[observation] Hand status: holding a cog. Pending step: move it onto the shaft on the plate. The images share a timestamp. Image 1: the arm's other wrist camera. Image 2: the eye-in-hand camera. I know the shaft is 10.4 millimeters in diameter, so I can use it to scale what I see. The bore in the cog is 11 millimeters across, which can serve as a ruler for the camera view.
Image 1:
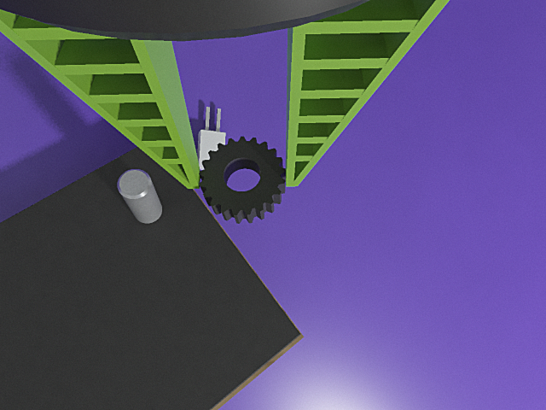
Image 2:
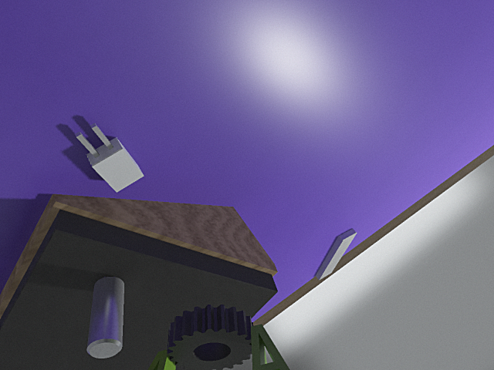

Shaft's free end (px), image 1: [133, 182]
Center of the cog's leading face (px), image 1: [244, 184]
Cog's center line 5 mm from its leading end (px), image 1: [242, 177]
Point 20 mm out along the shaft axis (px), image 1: [118, 152]
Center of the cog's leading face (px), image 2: [211, 328]
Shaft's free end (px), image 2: [104, 350]
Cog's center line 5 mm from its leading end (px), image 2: [211, 344]
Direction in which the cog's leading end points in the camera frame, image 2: [-0.10, -0.62, 0.77]
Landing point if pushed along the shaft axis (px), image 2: [208, 312]
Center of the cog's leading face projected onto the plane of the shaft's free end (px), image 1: [243, 191]

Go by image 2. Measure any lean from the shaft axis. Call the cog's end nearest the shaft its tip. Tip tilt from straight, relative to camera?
3° toward the camera.

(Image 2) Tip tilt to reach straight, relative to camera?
3° away from the camera.

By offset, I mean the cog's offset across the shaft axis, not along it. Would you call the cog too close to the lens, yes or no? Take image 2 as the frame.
Yes

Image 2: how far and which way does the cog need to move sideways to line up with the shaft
32.4 mm left

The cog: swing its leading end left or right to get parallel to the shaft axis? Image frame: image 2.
Left

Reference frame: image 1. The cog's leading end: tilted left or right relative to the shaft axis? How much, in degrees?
Right, 8 deg

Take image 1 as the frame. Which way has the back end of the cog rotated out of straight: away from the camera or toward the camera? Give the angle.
Away from the camera, 2°

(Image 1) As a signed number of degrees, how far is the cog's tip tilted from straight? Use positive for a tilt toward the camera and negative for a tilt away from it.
+2°
